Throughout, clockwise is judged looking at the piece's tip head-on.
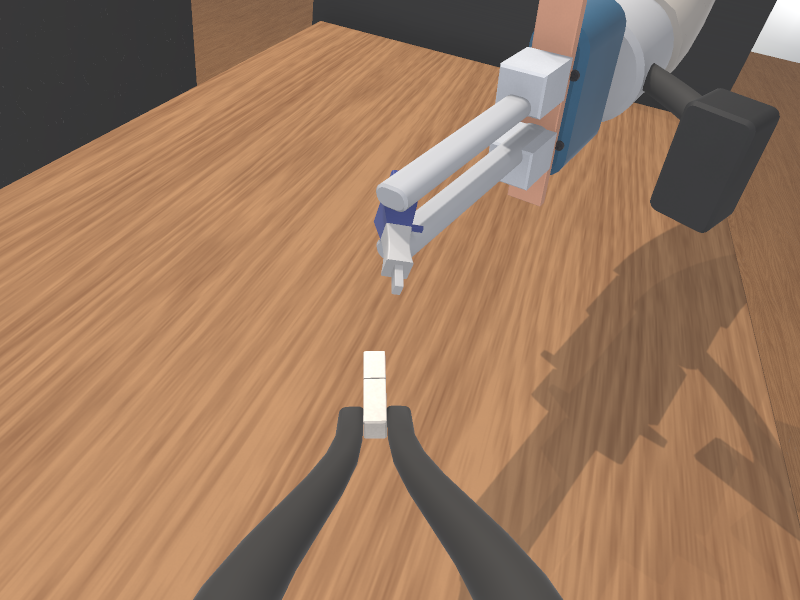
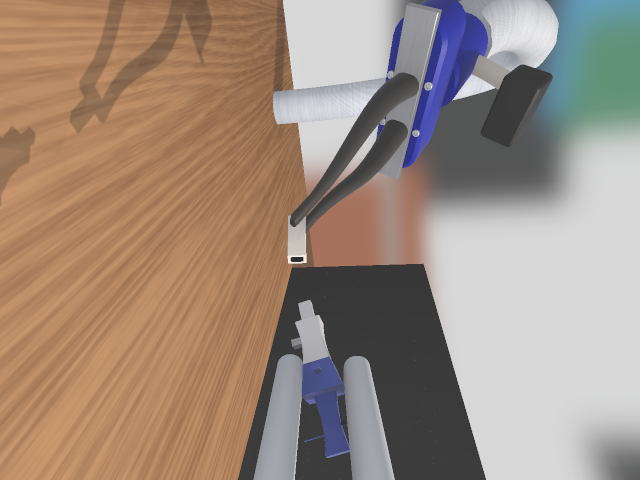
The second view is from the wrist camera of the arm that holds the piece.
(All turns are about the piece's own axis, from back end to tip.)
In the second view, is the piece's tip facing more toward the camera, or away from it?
Away
